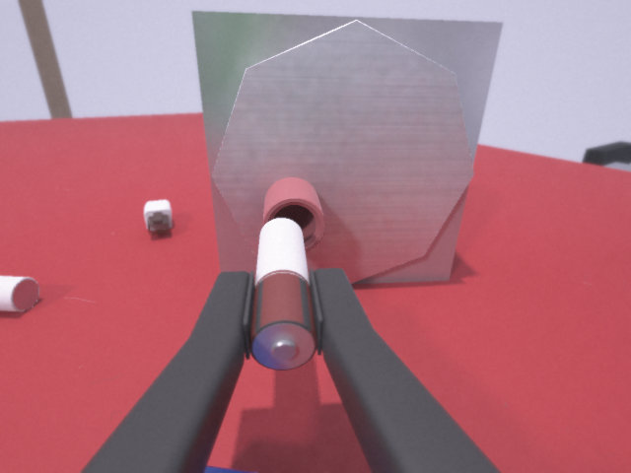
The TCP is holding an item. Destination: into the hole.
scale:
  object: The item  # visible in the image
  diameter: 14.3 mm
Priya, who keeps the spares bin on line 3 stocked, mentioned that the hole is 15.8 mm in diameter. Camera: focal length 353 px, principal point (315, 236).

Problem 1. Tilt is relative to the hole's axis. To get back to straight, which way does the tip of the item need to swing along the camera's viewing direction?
Away from the camera
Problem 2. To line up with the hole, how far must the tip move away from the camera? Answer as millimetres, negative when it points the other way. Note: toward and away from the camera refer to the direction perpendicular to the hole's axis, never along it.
0
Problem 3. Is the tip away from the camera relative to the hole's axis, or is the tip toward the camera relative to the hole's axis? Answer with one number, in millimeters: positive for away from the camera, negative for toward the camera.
0
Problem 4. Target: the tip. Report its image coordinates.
(281, 236)
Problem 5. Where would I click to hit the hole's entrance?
(294, 227)
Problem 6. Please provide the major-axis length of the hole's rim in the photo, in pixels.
45 px
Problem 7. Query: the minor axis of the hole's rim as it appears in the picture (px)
41 px
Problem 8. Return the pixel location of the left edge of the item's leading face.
(260, 238)
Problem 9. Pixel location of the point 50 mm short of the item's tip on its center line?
(283, 347)
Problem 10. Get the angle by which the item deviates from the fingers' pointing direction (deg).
4°
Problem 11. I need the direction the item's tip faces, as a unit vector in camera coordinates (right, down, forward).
[-0.09, -0.46, 0.88]
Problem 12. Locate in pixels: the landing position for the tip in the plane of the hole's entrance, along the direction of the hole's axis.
(281, 228)
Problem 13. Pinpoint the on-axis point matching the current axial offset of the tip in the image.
(295, 235)
